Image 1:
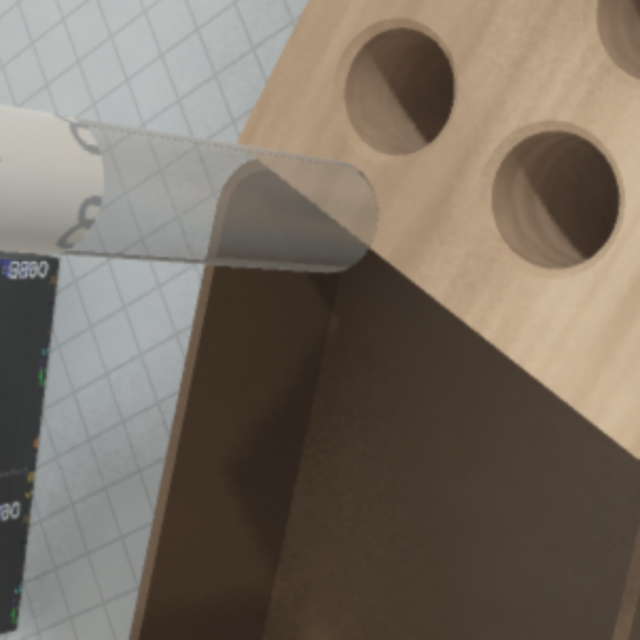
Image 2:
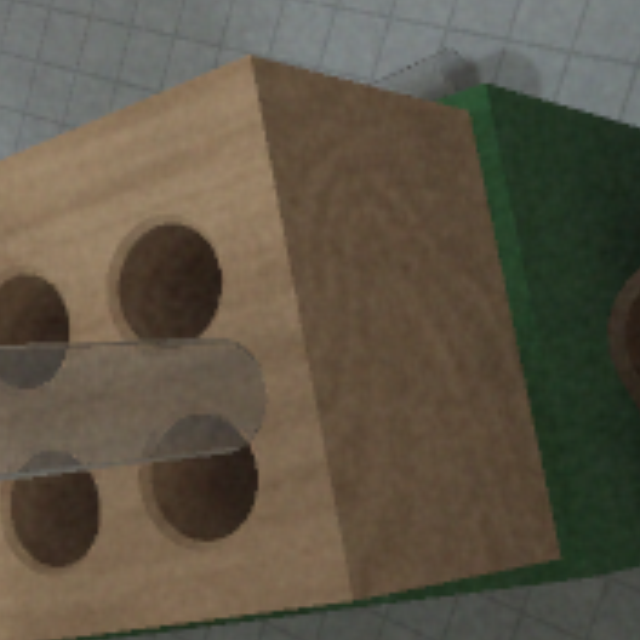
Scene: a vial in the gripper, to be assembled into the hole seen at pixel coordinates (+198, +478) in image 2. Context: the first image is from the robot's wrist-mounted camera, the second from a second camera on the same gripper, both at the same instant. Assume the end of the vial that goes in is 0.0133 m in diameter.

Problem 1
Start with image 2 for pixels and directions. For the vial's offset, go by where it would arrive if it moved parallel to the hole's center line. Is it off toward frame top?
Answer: Yes
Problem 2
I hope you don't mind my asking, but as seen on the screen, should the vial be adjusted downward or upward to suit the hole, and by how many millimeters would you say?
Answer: Downward, 9.7 mm
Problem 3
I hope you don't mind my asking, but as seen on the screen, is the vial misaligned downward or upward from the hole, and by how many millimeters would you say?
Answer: Upward, 9.7 mm
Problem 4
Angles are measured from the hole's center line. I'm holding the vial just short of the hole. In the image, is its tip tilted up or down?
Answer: Up
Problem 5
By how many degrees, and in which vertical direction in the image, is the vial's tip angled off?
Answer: 2.0° up
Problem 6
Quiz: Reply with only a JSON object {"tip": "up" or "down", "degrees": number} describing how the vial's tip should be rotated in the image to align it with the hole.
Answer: {"tip": "down", "degrees": 2.0}
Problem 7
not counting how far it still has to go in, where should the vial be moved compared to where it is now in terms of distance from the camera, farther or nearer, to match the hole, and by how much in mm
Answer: farther, 12.2 mm
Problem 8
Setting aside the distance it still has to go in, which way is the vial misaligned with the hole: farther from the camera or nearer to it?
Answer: Nearer
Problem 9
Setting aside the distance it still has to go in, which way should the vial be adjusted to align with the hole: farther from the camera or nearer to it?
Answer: Farther
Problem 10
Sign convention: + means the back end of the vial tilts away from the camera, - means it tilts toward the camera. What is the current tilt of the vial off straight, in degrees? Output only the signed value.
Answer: +2.9
